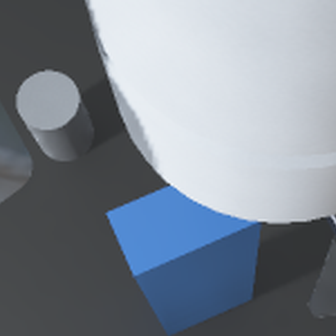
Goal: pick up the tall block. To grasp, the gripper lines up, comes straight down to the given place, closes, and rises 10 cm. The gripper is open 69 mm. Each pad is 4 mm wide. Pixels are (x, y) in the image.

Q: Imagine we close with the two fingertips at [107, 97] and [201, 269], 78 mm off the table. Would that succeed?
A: No.
